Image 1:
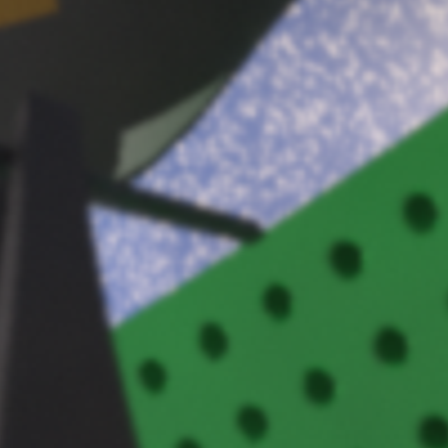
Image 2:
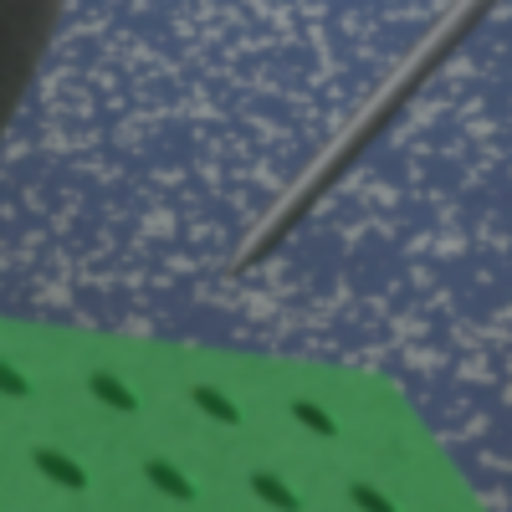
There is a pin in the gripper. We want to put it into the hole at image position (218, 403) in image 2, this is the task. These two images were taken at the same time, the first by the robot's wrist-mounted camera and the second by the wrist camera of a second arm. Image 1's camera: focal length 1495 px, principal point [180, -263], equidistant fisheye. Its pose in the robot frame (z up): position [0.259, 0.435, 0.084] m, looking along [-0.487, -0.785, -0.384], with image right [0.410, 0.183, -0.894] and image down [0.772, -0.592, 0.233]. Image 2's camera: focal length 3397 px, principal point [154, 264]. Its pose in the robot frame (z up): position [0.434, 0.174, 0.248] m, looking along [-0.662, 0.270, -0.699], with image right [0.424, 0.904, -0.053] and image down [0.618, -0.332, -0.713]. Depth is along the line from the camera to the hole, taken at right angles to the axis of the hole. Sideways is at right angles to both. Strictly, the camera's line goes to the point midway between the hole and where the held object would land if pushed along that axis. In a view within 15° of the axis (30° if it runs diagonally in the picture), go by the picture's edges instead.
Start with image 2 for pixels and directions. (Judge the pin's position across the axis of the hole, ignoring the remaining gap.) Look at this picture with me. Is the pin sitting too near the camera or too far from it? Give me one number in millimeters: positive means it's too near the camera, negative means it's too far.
-3 mm
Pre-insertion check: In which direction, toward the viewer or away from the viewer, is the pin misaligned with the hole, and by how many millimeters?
Away from the viewer, 3 mm
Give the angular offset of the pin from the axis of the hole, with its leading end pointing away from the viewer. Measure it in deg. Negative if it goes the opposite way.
-17
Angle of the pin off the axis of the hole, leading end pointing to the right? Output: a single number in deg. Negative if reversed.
-10
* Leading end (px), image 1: [265, 235]
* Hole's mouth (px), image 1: [344, 259]
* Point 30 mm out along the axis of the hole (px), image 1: [191, 297]
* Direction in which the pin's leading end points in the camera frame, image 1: [0.42, 0.39, 0.82]
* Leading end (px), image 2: [223, 281]
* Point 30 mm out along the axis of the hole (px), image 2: [373, 153]
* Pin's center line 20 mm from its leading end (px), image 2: [364, 123]
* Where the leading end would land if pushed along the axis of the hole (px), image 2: [174, 361]
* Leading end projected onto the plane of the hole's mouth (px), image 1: [312, 226]
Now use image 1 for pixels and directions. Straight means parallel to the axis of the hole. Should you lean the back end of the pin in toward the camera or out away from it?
away
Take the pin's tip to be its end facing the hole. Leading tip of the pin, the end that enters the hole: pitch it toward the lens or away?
Toward the lens
